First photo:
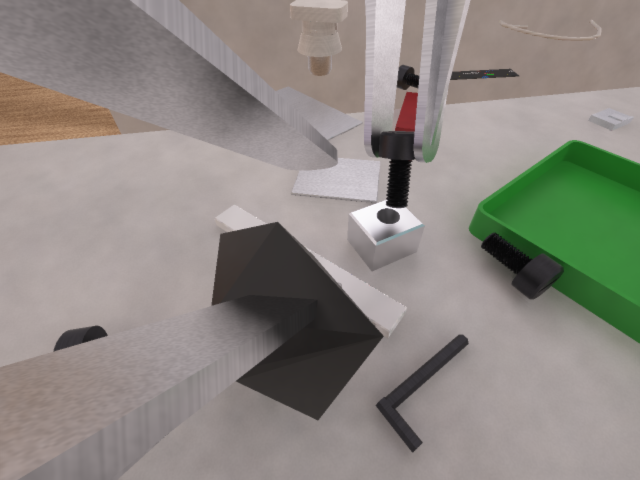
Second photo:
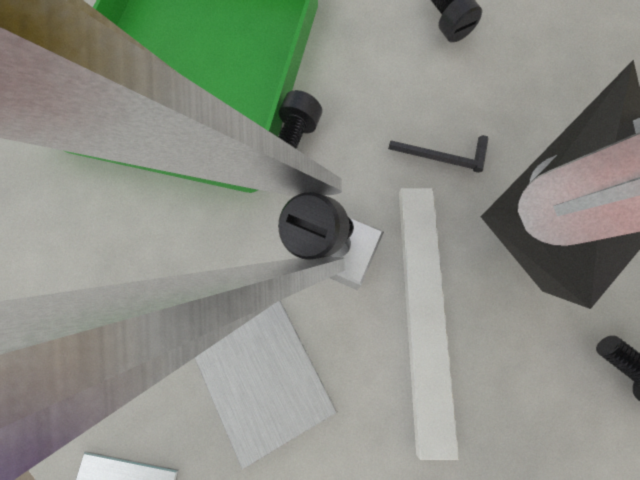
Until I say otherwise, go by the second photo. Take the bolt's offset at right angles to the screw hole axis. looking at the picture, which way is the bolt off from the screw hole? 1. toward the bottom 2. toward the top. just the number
2

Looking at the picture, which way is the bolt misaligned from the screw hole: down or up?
Up

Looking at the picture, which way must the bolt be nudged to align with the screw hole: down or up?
Down

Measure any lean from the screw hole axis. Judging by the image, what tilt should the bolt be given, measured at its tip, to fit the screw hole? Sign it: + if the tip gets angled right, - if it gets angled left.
-21°

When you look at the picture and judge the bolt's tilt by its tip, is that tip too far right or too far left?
The tip is too far right.

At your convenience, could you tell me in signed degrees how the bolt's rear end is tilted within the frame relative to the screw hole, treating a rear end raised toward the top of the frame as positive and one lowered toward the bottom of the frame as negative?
-15°

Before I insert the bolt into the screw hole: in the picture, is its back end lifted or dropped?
Dropped

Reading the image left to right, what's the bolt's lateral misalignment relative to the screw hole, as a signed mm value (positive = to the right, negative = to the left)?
+1.9 mm

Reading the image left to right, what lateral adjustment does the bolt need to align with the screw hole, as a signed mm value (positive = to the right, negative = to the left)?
-1.9 mm
